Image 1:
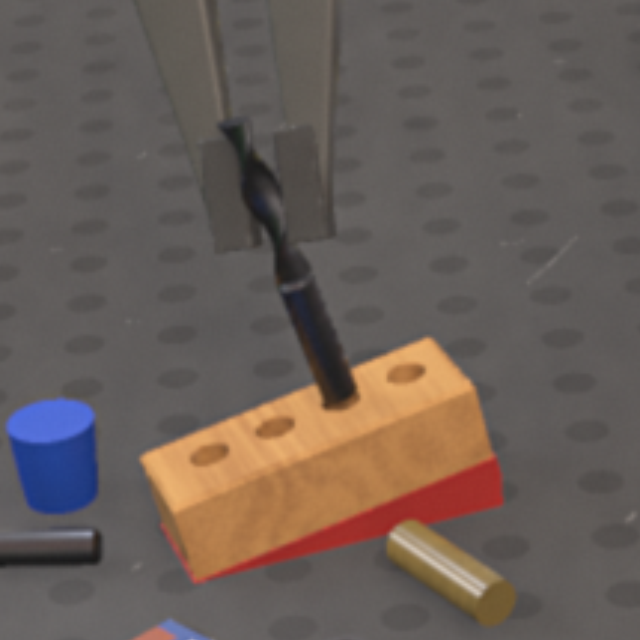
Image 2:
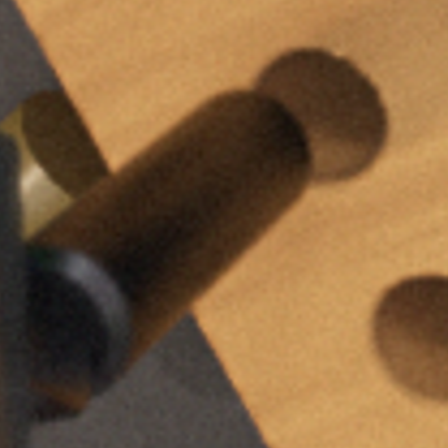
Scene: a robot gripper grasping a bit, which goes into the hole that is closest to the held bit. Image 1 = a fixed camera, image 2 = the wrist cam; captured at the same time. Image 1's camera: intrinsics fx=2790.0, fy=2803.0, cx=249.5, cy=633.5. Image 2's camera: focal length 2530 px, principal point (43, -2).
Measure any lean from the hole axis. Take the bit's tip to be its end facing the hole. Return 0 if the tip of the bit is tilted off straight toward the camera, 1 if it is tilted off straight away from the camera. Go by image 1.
0
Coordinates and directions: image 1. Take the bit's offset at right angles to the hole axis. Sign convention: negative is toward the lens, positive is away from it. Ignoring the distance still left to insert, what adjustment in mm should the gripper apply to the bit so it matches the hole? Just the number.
3.7
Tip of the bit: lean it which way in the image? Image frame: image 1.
Left
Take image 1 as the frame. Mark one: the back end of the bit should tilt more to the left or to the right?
right
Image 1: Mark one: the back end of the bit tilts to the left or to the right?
left
